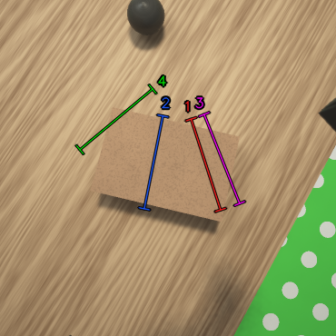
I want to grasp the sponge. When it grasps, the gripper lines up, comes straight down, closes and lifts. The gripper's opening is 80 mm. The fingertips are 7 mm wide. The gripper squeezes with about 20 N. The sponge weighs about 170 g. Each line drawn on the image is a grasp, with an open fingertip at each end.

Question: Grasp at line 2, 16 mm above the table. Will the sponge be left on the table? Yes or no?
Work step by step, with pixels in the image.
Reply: Open fingertips: (144, 208) and (162, 115)
Way in: clear.
The fingers overlap it by 13 mm from their tips.
Width at the pads: 68 mm
Once gripped, the pads press on it head-on.
Weight: about 170 g
Center of mass: (167, 163), 11 mm horizontally from the middle of where it's gripped
The pads can hold that.
Answer: No
